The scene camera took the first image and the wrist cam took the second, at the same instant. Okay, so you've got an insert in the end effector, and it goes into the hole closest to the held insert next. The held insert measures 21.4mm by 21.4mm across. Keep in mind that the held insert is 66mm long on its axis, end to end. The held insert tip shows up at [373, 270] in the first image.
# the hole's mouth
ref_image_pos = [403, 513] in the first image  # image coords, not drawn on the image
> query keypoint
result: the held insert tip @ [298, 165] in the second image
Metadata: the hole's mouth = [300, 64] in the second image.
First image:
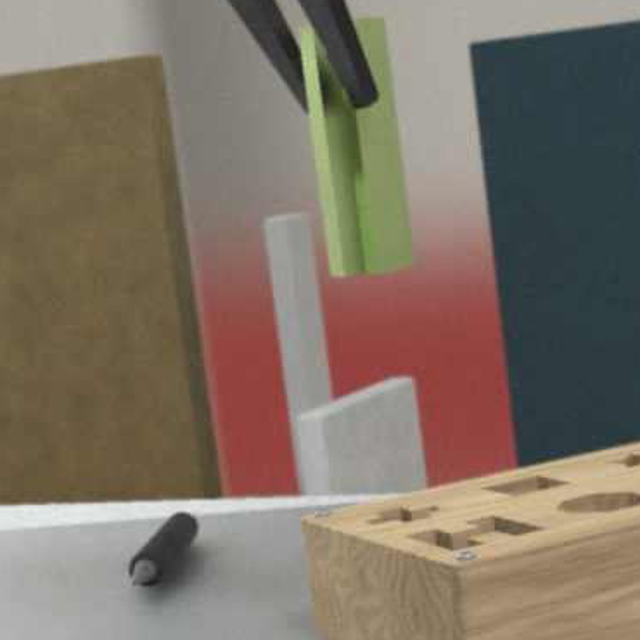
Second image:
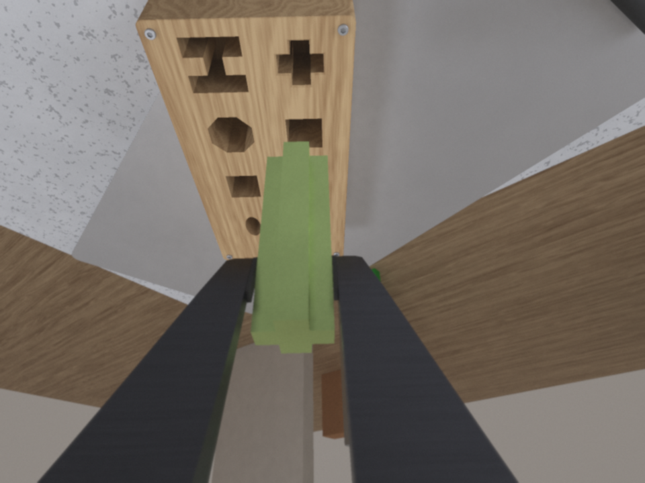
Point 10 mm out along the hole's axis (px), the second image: [300, 76]
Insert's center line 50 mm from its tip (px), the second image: [295, 284]
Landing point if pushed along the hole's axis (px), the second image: [300, 64]
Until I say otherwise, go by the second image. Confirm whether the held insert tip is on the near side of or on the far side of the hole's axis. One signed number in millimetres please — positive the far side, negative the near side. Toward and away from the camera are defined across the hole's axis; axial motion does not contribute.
-0.1
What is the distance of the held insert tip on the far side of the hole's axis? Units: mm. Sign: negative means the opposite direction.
-0.1
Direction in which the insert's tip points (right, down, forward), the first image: [0.12, 0.98, 0.16]
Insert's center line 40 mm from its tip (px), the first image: [354, 122]
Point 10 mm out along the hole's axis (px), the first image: [399, 478]
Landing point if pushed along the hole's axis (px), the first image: [403, 513]
